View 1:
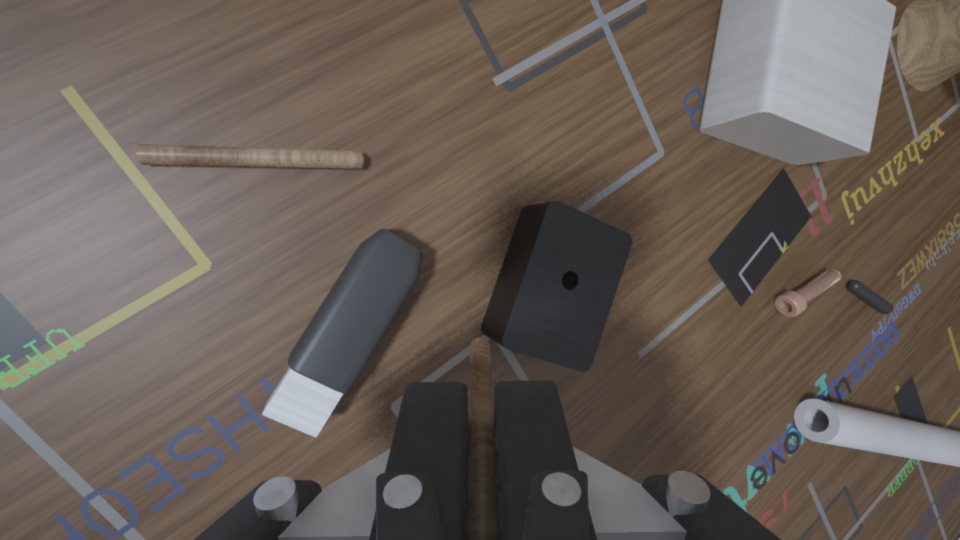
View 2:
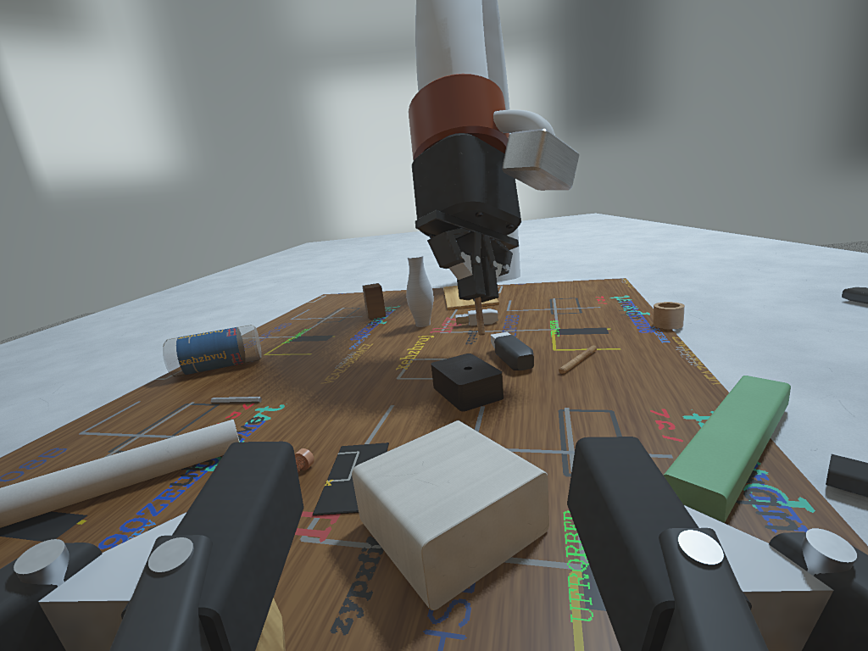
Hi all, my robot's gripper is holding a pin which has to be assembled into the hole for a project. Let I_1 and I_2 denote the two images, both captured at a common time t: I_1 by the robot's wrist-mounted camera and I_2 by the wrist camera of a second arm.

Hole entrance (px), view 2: (468, 368)

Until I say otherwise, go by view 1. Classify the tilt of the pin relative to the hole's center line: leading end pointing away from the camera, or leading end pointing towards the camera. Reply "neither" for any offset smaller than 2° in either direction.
Away

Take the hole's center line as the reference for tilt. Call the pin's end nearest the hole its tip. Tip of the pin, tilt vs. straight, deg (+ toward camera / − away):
-10.9°
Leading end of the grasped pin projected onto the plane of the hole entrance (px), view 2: (483, 349)
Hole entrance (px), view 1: (570, 280)
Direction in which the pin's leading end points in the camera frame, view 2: [0.10, 0.98, -0.18]
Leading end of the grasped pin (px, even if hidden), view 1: (480, 344)
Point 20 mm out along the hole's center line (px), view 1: (616, 288)
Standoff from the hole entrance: 10 mm
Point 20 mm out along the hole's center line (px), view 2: (465, 337)

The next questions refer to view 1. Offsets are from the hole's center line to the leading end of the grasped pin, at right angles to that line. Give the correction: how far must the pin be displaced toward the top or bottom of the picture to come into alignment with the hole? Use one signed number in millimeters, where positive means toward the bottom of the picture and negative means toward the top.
-23 mm
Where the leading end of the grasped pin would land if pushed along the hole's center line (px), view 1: (466, 334)
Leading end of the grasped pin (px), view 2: (481, 334)
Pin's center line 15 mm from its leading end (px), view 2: (479, 313)

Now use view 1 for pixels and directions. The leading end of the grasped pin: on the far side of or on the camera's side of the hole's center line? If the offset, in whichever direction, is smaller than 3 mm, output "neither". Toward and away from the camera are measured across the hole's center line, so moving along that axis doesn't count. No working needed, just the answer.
Camera's side

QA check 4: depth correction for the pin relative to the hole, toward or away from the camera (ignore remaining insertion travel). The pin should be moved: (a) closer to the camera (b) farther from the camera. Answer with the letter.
b
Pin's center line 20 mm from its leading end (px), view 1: (480, 404)

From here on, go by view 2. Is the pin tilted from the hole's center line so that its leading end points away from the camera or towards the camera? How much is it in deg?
26.8° towards

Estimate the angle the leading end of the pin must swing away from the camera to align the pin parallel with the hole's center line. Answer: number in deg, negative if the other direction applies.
26.8
